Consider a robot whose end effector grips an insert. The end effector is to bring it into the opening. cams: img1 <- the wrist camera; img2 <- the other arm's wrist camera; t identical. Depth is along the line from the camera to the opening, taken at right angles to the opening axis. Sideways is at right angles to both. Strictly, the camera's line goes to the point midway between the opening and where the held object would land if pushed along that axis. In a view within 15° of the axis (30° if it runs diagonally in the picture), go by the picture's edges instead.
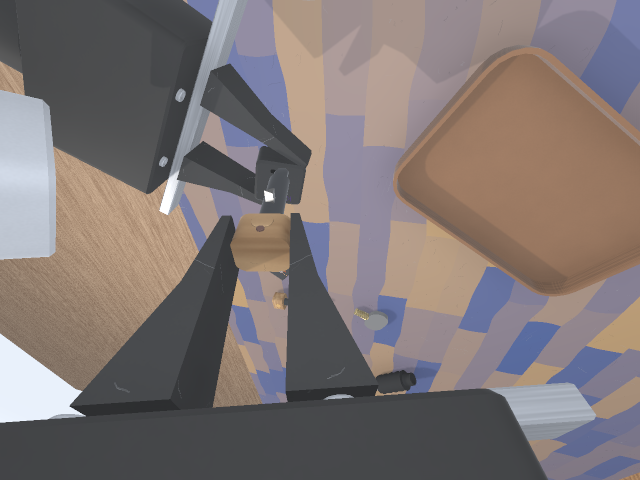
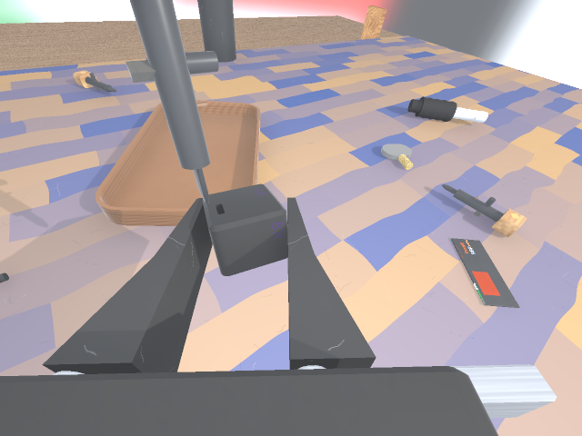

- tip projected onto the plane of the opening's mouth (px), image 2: (208, 208)
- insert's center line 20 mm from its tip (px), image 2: (188, 135)
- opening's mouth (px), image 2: (220, 208)
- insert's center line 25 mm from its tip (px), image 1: (275, 196)
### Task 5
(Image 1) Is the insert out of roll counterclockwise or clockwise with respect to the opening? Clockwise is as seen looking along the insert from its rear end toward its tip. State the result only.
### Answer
counterclockwise
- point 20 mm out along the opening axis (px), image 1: (275, 193)
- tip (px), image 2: (206, 201)
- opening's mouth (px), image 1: (277, 172)
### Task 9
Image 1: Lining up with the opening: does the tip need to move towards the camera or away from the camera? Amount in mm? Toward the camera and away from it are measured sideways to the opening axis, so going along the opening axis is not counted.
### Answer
3 mm away
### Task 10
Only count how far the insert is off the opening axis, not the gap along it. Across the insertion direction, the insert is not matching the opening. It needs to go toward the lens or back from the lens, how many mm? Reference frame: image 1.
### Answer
Back from the lens, 3 mm.
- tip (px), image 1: (282, 168)
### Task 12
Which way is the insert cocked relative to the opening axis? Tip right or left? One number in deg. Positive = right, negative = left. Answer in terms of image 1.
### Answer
4
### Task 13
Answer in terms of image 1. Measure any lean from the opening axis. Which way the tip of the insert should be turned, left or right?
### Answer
It should be turned to the left.
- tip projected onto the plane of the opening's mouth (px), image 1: (282, 166)
